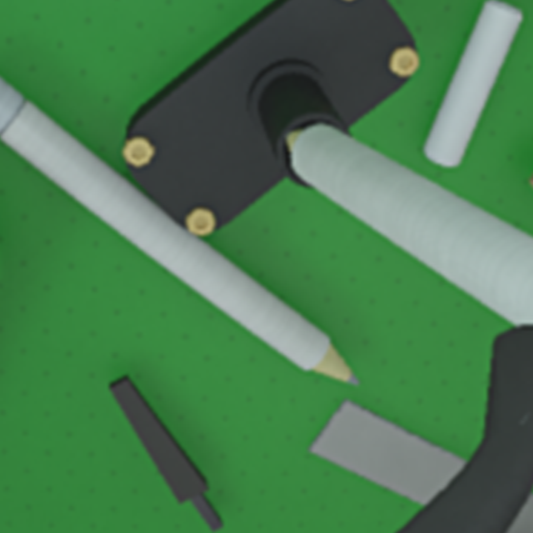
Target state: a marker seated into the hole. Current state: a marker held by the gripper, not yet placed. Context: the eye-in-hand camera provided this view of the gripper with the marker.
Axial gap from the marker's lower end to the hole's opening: 2.5 mm
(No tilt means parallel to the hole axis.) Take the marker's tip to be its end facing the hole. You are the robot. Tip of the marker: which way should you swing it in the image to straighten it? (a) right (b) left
a
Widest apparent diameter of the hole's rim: 56 px
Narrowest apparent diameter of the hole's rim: 52 px
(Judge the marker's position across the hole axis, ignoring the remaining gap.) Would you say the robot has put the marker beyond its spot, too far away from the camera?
No
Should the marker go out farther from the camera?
Yes
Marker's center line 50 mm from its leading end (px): (400, 204)
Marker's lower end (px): (288, 134)
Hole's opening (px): (315, 151)
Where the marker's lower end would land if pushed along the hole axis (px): (286, 131)
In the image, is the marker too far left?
Yes
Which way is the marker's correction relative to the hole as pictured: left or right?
Right
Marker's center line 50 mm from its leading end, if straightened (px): (332, 228)
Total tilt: 13.5 deg
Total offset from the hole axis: 7.5 mm
